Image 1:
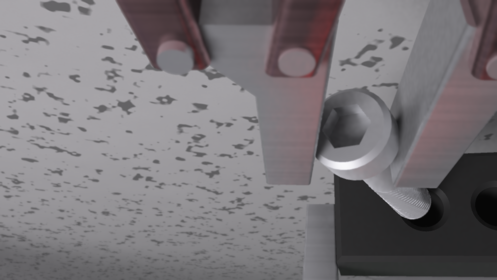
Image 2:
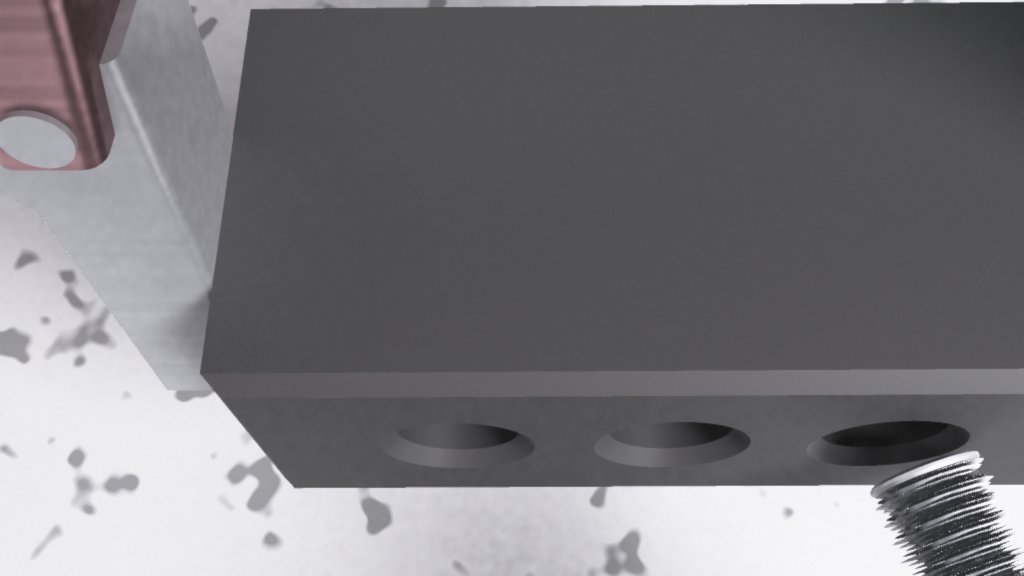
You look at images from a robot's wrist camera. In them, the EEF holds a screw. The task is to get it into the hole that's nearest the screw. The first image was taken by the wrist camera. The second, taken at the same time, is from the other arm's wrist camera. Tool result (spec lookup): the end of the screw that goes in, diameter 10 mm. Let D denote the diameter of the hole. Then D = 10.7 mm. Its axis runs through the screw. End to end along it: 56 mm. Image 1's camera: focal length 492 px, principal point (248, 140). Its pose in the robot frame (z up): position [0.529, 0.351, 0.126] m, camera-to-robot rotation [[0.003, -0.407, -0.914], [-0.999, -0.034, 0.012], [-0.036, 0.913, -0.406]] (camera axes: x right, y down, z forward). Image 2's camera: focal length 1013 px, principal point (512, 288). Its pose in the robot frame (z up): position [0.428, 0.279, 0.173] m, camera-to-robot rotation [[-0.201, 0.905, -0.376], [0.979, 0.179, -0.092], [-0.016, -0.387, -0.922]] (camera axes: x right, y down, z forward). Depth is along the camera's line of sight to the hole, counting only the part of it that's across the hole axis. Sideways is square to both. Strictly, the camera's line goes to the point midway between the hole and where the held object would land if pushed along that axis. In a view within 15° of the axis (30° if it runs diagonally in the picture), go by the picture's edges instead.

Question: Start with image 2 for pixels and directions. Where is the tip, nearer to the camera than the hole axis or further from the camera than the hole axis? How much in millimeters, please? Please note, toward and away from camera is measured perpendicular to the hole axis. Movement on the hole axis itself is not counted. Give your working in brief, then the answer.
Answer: Image 2: tip at (921, 470), hole at (886, 444)
Image 1: tip at (412, 201), hole at (423, 206)
Let g be the gap along the axis, d the offset away from image 2's camera, and s the offset to the right in image 2
s ≈ 2.5 mm
In image 2 it looks 2.5 mm out along the axis: 0.96 g + 0.27 d = 2.5
In image 1 it looks -3.1 mm across the axis (right is positive): -0.78 d - 0.63 s = -3.1
Solving: g = 2.1 mm, d = 2.0 mm
So: 2.0 mm further
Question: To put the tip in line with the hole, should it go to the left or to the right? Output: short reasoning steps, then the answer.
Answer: Tip at (921, 470), hole at (886, 444)
Gap along the axis ≈ 2.0 mm
Pushed straight in, it lands at (917, 447)
Its miss has a component of 30.2 px to the right
Scale that way ≈ 12.21 px/mm
Offset = 30.2 / 12.21 = 2.5 mm
So: Left
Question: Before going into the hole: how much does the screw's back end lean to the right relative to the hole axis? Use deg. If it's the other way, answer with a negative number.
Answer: 16
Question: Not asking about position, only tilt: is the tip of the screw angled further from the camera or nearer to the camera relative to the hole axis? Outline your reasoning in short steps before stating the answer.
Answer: If it were straight, the screw would be seen about 76° from end-on
It's seen about 83° from end-on
Its back end leans 83 - 76 = 7° further from the camera, so its tip points nearer to the camera
So: Nearer
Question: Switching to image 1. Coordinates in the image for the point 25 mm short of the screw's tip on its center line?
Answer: (389, 175)
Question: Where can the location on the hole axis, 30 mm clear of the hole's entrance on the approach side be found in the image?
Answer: (440, 173)
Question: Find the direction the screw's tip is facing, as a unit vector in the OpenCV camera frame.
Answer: [0.48, 0.34, 0.81]
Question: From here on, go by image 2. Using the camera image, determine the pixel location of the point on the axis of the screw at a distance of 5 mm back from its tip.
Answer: (949, 526)
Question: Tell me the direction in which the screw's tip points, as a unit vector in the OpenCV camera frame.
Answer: [-0.30, -0.86, 0.40]
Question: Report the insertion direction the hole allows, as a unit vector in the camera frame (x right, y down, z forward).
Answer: [0.00, -0.90, 0.43]
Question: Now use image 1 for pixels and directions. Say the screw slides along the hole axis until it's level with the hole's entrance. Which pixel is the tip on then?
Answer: (411, 203)
